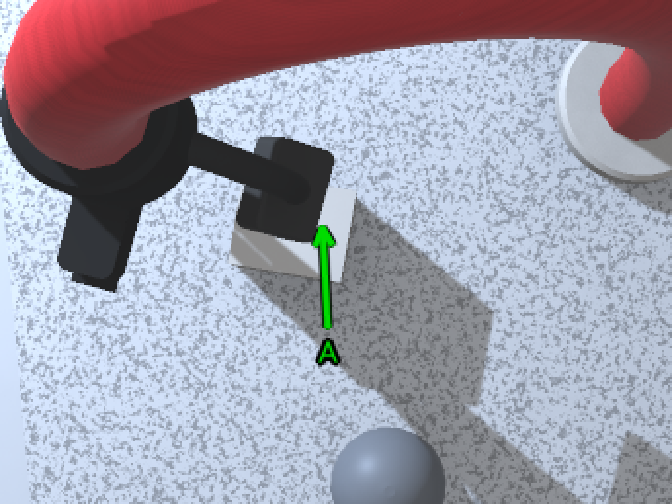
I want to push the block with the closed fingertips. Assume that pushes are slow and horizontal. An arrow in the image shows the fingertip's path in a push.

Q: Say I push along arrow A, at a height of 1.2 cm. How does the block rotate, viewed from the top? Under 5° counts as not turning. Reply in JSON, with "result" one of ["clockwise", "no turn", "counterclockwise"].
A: {"result": "counterclockwise"}
